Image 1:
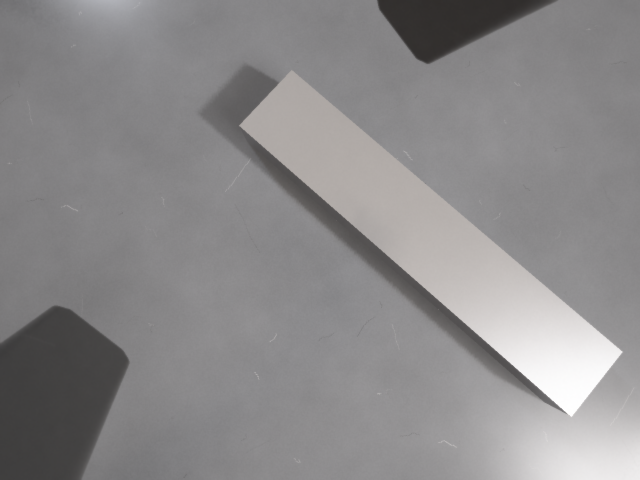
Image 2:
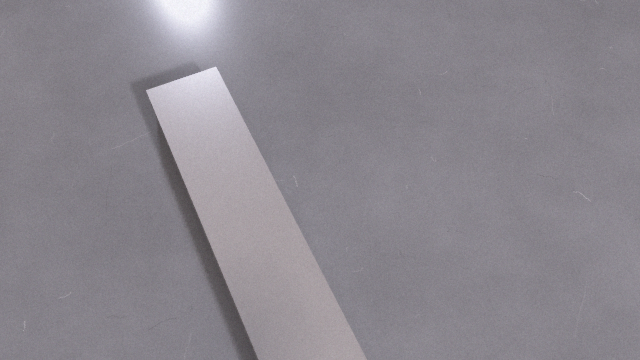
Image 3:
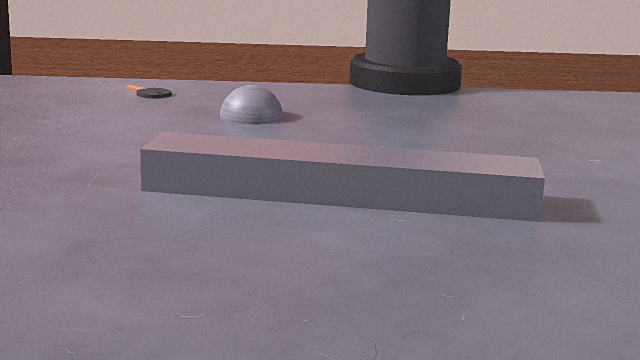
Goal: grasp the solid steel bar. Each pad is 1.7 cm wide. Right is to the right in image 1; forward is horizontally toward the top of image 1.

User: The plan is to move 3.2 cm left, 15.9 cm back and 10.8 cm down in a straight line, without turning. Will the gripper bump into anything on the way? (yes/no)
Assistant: no
